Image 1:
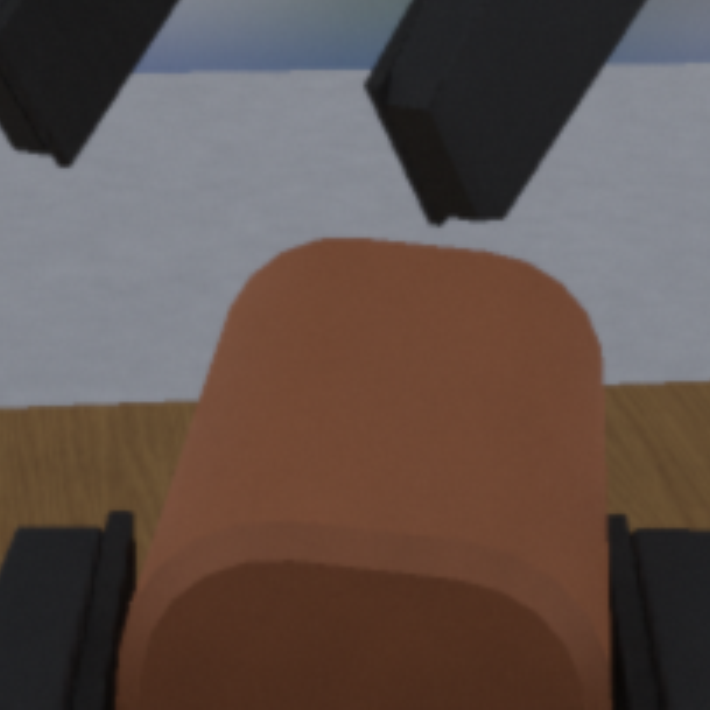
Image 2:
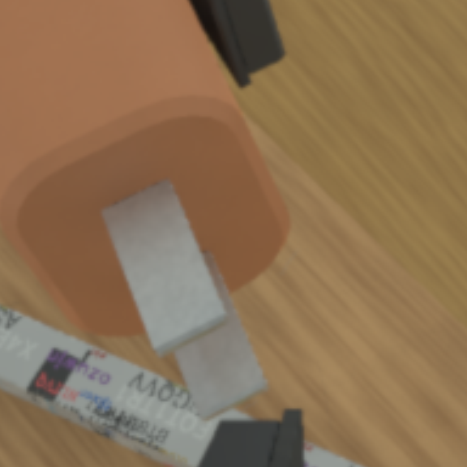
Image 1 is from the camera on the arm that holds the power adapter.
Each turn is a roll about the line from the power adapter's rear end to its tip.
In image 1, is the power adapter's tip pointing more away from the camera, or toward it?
away

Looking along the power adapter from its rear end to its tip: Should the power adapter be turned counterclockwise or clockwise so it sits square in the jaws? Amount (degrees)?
counterclockwise, 4 deg

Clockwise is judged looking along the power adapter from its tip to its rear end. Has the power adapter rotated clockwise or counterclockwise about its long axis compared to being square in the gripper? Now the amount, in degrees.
counterclockwise, 4 deg
